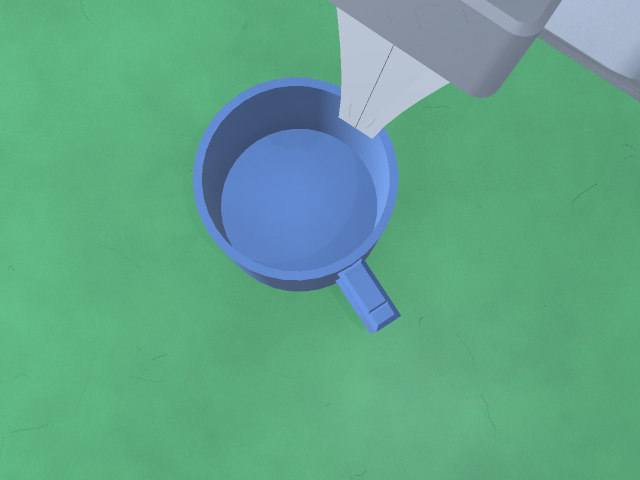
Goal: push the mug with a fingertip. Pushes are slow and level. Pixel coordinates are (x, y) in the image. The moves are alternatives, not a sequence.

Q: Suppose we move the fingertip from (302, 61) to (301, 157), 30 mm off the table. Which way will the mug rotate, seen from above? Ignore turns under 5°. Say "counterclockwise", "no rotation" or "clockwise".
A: no rotation

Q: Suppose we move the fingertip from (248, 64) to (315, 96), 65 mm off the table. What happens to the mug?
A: It slides, and turns clockwise by about 20° (seen from above).

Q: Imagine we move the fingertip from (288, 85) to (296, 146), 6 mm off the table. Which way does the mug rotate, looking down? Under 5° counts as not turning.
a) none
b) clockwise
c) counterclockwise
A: a

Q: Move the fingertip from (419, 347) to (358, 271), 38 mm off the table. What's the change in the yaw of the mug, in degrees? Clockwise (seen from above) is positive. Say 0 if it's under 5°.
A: 0
